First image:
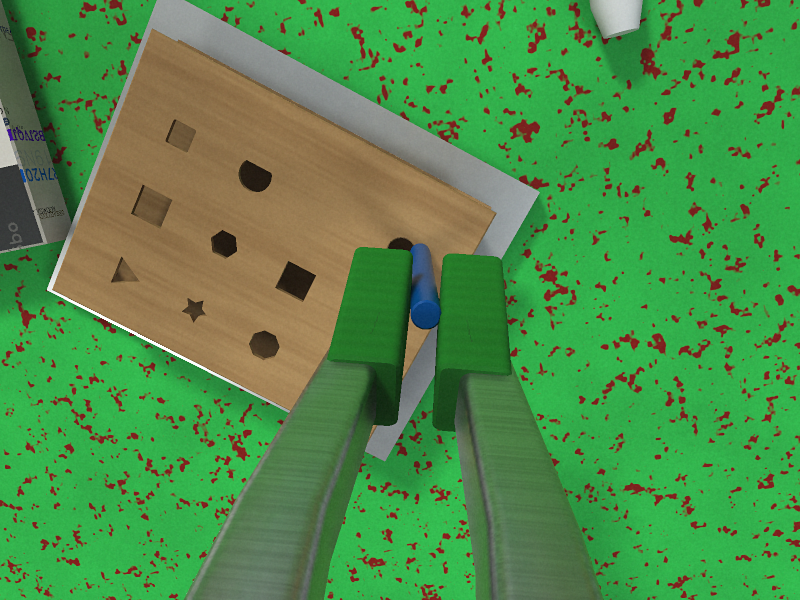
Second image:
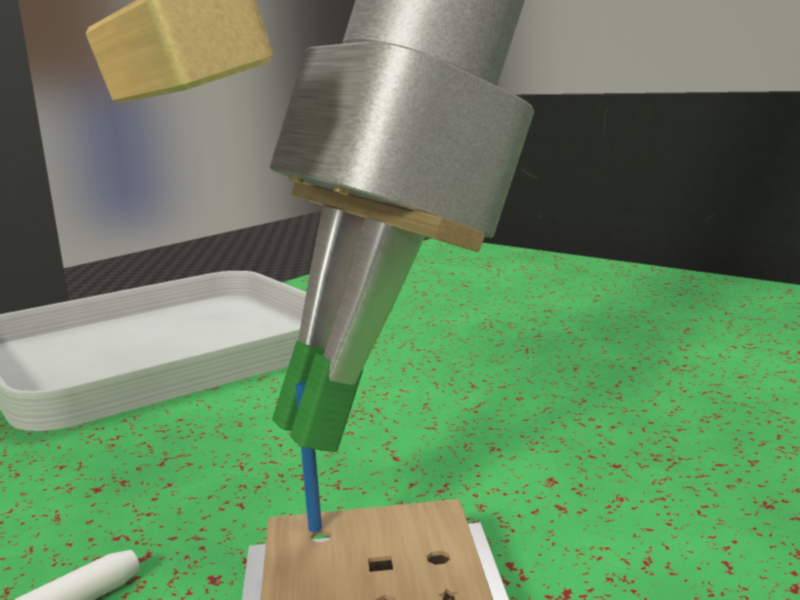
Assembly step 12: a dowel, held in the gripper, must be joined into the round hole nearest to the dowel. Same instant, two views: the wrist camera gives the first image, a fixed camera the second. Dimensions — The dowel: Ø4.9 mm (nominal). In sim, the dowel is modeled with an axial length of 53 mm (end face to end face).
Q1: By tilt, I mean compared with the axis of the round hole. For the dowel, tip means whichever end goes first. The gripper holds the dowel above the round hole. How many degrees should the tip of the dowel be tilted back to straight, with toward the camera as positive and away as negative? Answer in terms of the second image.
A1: -3°
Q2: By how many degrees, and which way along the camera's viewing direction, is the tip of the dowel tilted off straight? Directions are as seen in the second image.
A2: 3° toward the camera
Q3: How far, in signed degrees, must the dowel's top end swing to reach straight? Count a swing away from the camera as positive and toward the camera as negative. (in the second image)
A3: -3°
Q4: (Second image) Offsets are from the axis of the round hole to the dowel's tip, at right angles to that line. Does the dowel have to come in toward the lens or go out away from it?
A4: in
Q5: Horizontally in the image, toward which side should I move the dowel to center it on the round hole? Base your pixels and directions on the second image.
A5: The right.
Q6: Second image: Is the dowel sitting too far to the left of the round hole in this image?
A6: Yes
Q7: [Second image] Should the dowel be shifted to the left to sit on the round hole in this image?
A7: No
